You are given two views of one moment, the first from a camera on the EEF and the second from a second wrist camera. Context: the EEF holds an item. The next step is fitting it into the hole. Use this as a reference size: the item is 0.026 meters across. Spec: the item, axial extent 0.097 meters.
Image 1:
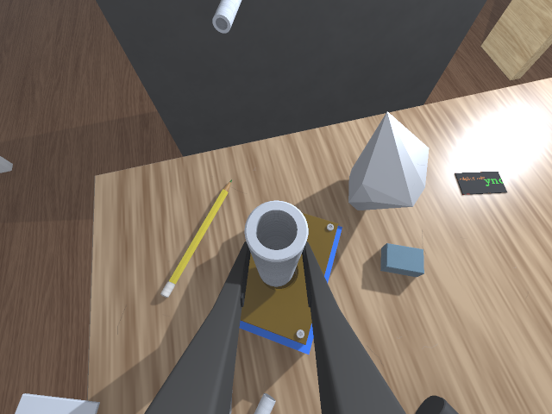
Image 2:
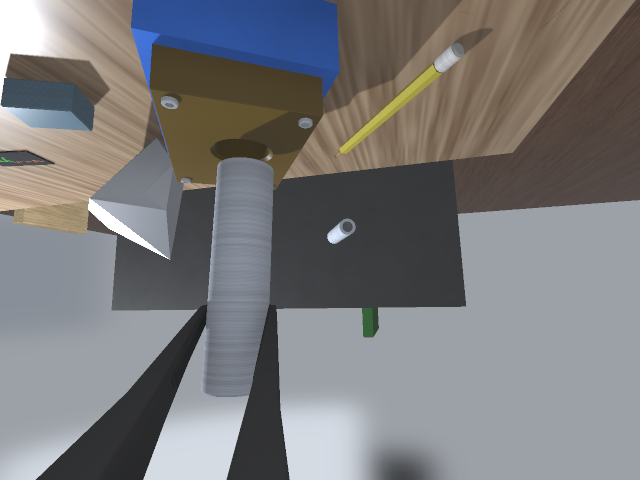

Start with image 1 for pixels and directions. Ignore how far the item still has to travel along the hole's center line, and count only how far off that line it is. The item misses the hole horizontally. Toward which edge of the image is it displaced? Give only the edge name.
left

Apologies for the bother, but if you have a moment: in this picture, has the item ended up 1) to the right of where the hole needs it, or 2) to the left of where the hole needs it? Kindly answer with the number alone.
2

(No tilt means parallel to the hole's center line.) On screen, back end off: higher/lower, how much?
Lower, 3°

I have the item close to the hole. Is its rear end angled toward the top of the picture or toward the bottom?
Bottom

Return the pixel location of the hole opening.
(279, 270)

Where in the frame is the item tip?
(276, 268)

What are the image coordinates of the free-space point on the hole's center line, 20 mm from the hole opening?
(278, 264)

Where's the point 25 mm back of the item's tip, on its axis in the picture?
(276, 261)

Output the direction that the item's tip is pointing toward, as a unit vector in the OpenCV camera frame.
[0.00, 0.37, 0.93]

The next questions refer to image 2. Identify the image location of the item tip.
(246, 170)

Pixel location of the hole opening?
(242, 152)

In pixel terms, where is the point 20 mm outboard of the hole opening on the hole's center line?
(241, 193)

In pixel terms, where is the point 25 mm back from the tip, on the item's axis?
(243, 220)

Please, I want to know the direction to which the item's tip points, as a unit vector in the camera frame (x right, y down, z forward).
[0.00, -0.98, 0.21]

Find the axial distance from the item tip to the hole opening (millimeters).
9

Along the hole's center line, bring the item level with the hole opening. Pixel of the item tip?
(246, 152)

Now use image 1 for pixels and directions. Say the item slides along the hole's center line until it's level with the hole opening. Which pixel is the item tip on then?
(276, 270)
